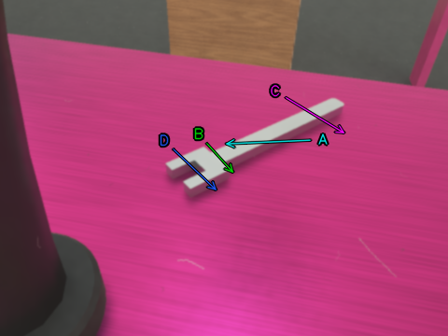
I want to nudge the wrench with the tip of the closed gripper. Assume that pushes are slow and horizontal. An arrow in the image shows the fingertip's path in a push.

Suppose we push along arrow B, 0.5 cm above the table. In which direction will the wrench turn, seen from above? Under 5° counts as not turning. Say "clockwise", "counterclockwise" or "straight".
counterclockwise
